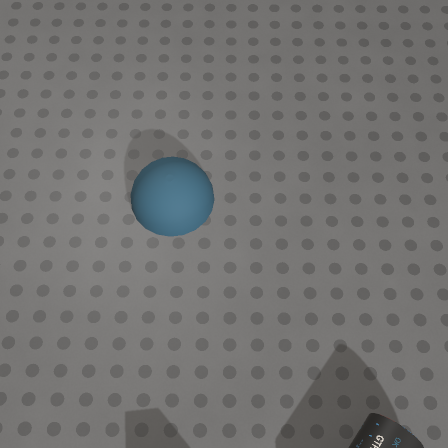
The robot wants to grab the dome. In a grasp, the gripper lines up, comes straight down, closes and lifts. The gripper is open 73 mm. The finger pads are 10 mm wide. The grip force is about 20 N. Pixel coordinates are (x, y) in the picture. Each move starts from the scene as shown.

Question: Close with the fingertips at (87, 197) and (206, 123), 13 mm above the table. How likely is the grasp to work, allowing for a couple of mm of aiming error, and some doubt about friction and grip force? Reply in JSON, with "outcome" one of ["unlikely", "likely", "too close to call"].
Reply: {"outcome": "unlikely"}

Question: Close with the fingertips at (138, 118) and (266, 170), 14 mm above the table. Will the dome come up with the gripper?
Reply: No

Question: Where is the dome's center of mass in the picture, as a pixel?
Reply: (171, 191)
